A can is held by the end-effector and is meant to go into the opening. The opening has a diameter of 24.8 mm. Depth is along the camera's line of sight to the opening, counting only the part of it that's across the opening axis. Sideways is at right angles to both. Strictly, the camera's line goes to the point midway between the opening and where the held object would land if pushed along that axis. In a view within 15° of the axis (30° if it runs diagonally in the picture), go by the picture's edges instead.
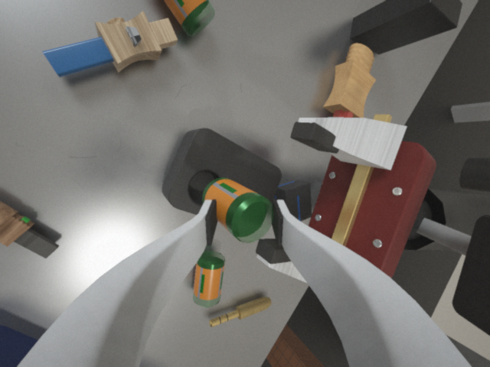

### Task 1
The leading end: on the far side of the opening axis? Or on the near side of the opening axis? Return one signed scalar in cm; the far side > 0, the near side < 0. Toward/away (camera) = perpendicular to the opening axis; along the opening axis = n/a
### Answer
0.03
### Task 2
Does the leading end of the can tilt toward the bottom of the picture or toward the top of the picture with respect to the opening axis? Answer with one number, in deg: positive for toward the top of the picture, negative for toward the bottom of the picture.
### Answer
3
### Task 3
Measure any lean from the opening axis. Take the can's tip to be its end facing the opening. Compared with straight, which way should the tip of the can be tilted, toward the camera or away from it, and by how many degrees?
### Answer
Away from the camera, 5°
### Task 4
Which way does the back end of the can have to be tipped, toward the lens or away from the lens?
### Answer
Toward the lens
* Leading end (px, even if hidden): (219,195)
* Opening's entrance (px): (206,188)
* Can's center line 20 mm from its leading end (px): (234,206)
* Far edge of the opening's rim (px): (220,196)
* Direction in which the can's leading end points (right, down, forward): [-0.51, -0.27, 0.81]
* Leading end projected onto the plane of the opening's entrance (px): (207,188)
